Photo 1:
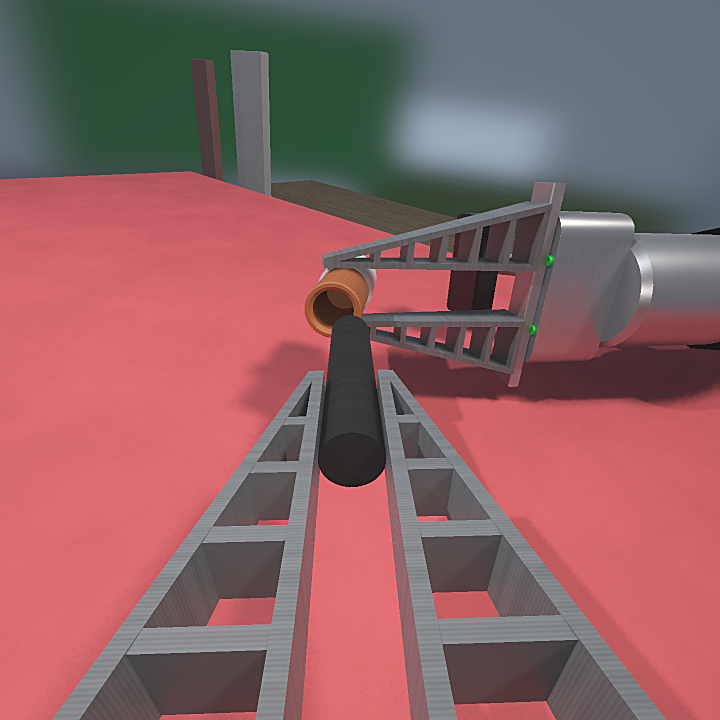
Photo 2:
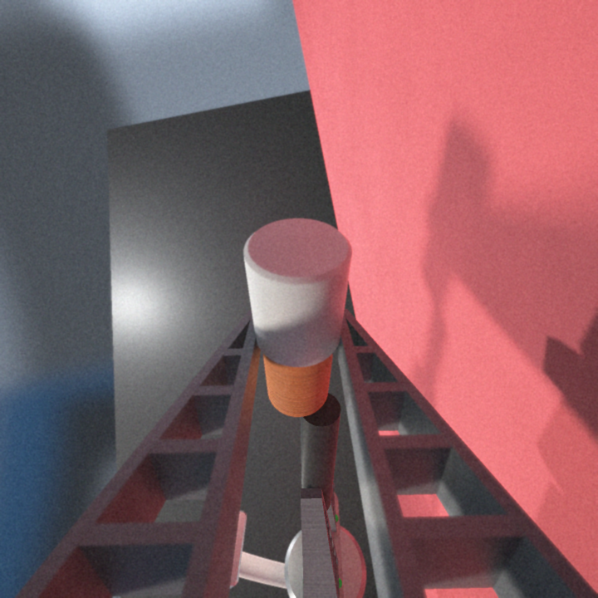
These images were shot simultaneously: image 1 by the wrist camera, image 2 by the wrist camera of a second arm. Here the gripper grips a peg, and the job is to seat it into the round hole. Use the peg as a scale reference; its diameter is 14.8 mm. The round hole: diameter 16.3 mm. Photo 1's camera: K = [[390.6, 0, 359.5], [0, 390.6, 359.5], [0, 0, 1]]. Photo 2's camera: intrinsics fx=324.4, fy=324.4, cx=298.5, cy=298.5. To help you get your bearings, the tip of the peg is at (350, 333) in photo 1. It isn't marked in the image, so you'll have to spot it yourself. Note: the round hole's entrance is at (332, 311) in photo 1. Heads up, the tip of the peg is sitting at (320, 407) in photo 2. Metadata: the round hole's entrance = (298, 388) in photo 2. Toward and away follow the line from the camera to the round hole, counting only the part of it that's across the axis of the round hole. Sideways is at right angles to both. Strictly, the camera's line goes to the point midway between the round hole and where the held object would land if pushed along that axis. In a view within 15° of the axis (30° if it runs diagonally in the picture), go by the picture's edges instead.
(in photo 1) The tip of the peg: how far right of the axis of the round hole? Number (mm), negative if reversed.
9.9
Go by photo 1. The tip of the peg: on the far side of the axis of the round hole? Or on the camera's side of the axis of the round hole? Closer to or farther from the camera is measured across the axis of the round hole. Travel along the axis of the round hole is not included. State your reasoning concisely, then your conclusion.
Photo 1: tip at (350, 333), round hole at (332, 311)
Photo 2: tip at (320, 407), round hole at (298, 388)
Let g be the gap along the axis, d the offset away from photo 1's camera, and s the offset to the right in photo 1
s ≈ 9.9 mm
In photo 1 it looks 3.8 mm out along the axis: 0.33 g + 0.94 d - 0.09 s = 3.8
In photo 2 it looks 6.8 mm out along the axis: 0.5 g - 0.34 d + 0.79 s = 6.8
Solving: g = 1.1 mm, d = 4.6 mm
So: Far side
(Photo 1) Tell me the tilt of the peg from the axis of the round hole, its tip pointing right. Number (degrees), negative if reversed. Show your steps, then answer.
Tip at (350, 333)
50 mm back along its center line: (351, 397)
If it were straight, that would be at (327, 394)
The difference has a component of 23.0 px right
At about 3.59 px/mm, that's 23.0 / 3.59 = 6.4 mm
Its rear end leans asin(6.4 / 50) = 7° that way, so its tip points left
So: -7
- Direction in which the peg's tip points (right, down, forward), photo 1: [-0.03, -0.42, 0.91]
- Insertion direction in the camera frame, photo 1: [0.10, -0.40, 0.91]
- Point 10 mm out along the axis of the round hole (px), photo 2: (298, 401)
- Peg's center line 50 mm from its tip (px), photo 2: (317, 473)
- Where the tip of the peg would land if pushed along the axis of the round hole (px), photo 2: (320, 406)
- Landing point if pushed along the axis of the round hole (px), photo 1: (350, 332)
